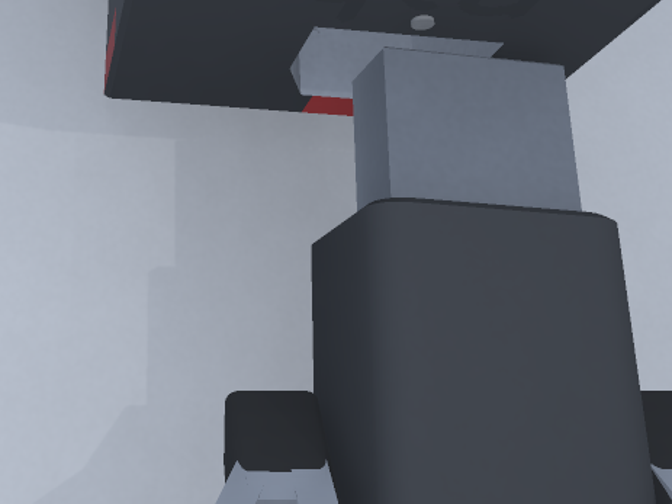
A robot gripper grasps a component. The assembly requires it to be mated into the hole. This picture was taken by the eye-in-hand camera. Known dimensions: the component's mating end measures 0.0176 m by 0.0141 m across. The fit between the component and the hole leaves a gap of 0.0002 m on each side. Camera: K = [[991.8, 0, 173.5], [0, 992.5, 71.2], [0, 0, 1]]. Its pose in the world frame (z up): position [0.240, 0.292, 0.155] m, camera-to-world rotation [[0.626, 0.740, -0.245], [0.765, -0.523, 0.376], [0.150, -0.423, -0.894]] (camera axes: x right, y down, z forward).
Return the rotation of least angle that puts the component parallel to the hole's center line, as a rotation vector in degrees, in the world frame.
[-2, -2, 1]
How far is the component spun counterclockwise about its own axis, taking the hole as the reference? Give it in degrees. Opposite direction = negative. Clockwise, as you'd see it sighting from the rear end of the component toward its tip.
-1
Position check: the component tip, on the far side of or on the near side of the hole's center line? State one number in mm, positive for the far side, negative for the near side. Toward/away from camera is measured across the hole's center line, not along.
3
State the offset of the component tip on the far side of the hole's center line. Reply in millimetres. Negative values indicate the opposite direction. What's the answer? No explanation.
3
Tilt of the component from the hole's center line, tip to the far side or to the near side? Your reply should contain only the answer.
near side
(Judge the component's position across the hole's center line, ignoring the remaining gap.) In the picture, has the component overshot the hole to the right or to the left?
It has overshot to the right.
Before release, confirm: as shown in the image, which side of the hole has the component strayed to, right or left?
Right
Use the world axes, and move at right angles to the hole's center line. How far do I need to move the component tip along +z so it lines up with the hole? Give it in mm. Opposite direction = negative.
1
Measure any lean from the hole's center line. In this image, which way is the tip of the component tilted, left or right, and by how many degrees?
Right, 2 degrees
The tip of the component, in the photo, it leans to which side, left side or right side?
right
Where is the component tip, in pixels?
(442, 82)
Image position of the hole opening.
(383, 69)
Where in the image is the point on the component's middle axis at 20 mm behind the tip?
(457, 287)
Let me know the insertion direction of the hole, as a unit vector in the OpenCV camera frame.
[0.01, -0.90, 0.43]
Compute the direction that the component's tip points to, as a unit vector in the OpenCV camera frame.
[0.03, -0.92, 0.38]
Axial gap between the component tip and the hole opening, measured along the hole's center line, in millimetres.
1 mm
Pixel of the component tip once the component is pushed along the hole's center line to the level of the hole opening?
(442, 76)
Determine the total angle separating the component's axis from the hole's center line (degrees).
3°
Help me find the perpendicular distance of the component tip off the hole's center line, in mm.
6 mm
